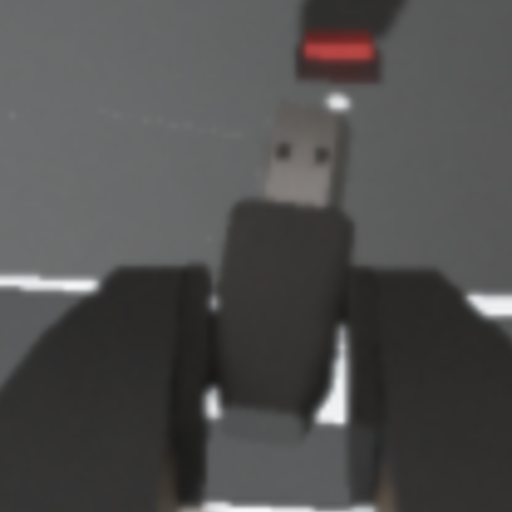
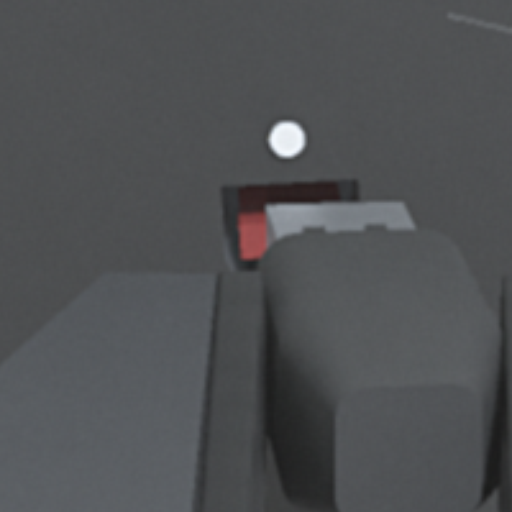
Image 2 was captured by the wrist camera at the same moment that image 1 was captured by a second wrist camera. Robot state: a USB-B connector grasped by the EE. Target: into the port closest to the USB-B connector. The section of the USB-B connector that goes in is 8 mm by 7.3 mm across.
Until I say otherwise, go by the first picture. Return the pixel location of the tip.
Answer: (310, 126)

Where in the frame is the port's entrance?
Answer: (337, 57)

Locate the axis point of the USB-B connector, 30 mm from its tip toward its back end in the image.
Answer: (265, 408)

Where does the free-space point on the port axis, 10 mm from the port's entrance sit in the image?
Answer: (332, 141)

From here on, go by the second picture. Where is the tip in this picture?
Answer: (334, 262)

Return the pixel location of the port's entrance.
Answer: (293, 242)

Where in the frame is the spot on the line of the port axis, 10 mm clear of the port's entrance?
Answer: (298, 297)

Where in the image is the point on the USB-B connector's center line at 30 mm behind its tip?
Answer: (404, 442)

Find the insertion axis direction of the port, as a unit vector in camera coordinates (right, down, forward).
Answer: [-0.10, -0.38, 0.92]

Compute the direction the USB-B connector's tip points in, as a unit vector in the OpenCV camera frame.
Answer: [-0.17, -0.35, 0.92]

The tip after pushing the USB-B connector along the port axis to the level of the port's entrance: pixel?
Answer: (328, 223)

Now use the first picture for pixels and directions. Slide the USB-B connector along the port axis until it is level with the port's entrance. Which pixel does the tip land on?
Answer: (314, 64)

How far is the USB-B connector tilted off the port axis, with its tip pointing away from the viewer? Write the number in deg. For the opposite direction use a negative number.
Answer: -2

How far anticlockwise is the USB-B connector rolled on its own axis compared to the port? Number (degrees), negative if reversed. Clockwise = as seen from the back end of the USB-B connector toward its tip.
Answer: -3

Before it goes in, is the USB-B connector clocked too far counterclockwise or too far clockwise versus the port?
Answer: clockwise

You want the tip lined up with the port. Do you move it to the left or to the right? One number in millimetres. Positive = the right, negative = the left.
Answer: 2.2

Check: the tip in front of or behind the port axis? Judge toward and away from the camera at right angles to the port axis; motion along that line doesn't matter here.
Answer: behind

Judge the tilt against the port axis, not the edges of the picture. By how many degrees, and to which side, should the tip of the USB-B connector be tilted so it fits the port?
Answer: 4° to the left

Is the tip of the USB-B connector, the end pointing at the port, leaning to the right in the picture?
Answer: Yes
